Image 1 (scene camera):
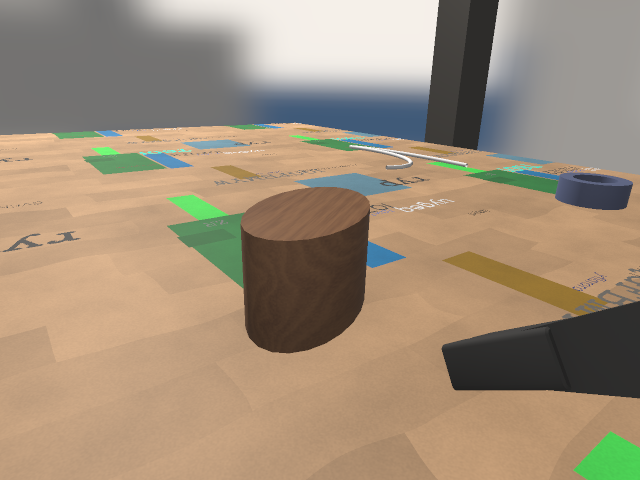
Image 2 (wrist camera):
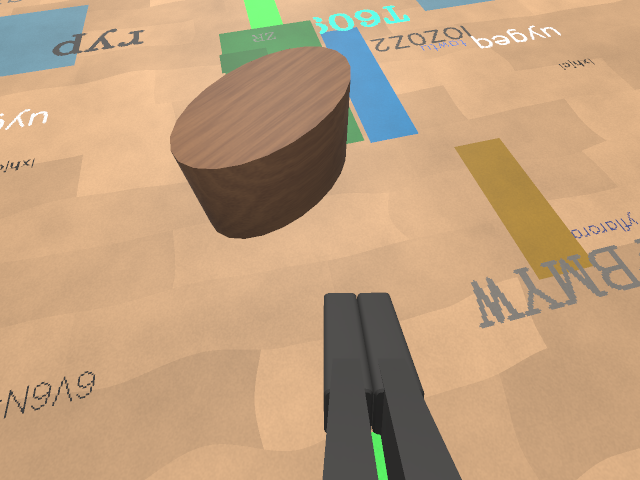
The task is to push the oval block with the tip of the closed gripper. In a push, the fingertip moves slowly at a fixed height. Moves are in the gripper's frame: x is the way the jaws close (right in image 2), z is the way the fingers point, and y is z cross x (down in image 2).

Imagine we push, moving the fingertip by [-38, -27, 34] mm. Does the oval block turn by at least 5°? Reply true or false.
true

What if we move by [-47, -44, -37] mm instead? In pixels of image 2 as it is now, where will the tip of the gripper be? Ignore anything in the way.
[127, 222]
